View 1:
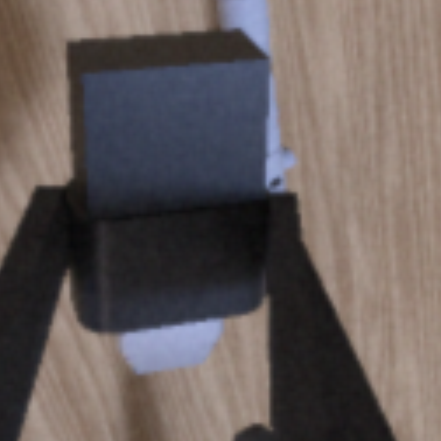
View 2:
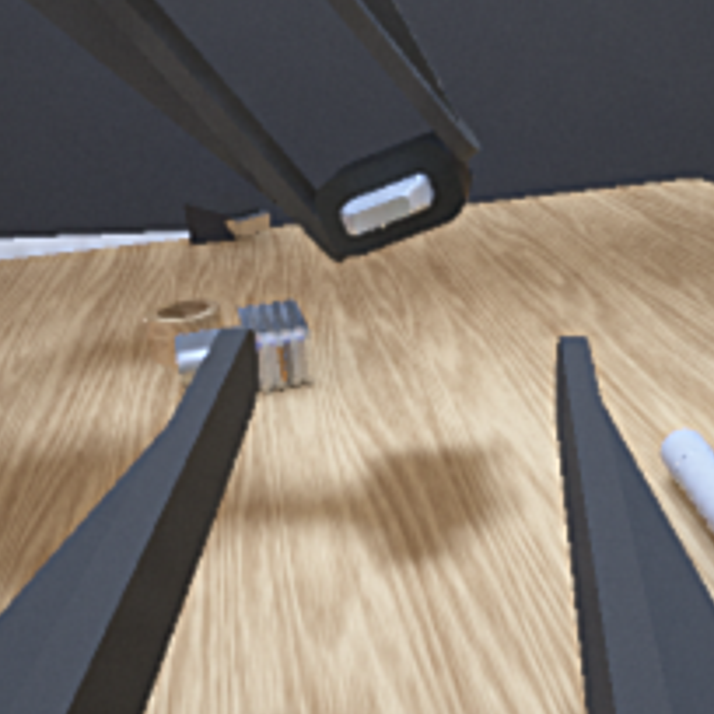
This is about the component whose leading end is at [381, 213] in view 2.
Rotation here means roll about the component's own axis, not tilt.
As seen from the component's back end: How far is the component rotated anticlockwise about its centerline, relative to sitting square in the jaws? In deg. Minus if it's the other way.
18
